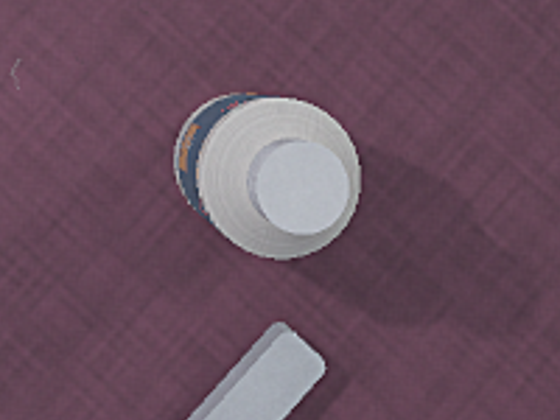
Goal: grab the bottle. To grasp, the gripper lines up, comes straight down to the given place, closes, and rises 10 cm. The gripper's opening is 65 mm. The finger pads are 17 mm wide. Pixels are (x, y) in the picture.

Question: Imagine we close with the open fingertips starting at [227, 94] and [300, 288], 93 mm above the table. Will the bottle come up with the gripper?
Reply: Yes.
